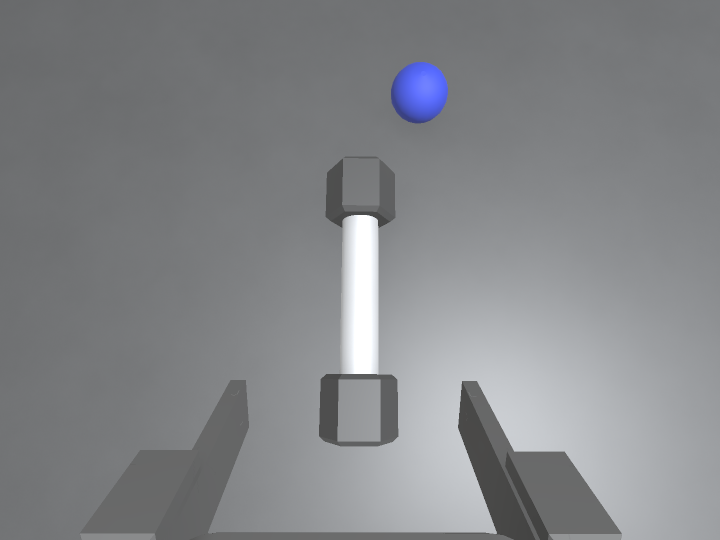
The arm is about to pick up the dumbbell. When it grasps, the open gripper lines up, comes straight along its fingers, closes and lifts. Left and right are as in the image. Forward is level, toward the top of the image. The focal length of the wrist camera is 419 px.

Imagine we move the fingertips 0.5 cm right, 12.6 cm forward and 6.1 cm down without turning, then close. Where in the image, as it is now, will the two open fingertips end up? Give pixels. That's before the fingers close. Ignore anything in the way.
[296, 175] and [431, 177]

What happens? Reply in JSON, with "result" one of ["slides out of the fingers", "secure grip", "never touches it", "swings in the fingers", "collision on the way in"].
{"result": "never touches it"}

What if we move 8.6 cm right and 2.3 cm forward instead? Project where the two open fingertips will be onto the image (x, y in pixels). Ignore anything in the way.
[468, 342] and [670, 343]

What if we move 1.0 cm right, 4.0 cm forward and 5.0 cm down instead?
[295, 317] and [451, 318]

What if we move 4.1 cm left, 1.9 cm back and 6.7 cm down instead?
[198, 432] and [353, 433]

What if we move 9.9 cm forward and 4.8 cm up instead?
[232, 96] and [476, 99]

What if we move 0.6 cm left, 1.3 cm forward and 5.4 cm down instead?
[263, 370] and [420, 371]

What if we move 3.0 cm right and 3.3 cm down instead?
[331, 398] and [508, 399]

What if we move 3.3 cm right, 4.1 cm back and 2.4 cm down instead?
[336, 502] and [530, 502]
